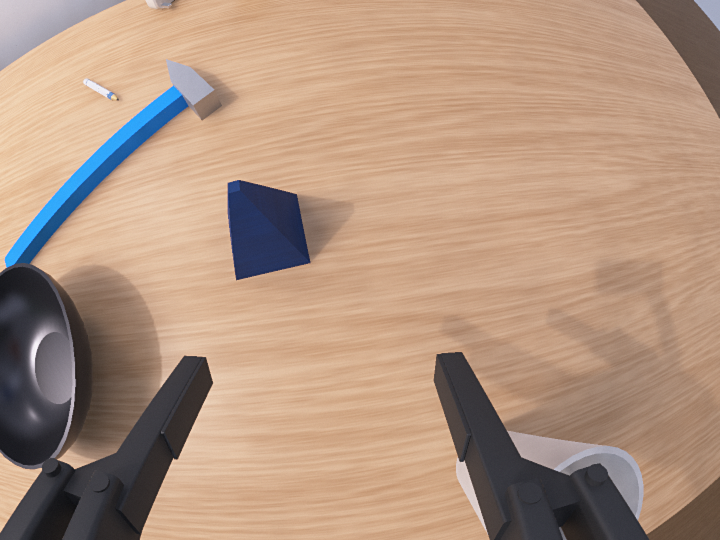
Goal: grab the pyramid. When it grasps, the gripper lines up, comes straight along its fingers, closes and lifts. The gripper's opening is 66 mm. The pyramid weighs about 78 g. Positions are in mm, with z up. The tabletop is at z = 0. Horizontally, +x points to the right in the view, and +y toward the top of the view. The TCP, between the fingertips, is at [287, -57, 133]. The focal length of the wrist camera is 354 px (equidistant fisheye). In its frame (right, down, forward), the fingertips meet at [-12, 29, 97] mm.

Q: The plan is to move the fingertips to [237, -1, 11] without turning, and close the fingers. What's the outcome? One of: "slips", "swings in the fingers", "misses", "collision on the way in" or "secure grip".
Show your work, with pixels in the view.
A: Open fingertips: [216, 278] and [311, 276]
Their height above the table: 11 mm
Way in: clear.
Between the pads: nothing. They close 3 mm short of it.
Answer: misses

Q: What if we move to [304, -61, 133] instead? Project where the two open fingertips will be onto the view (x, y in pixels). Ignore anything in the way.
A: [262, 387] and [488, 378]

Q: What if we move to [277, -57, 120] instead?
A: [198, 368] and [394, 368]

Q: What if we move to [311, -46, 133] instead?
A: [288, 338] and [509, 328]

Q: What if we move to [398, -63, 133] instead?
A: [566, 384] and [685, 355]
